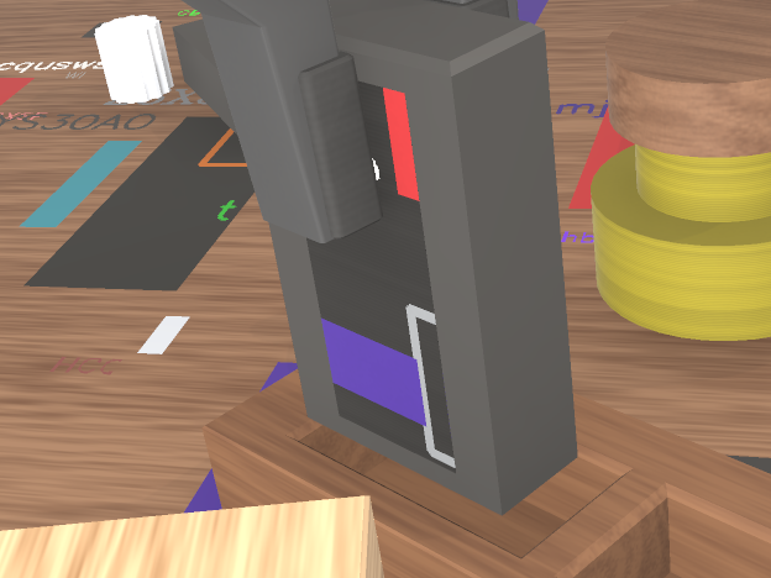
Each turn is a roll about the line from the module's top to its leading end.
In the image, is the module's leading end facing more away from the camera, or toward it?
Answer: Away
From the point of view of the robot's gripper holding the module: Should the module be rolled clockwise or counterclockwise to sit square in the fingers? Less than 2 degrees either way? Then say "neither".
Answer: Clockwise
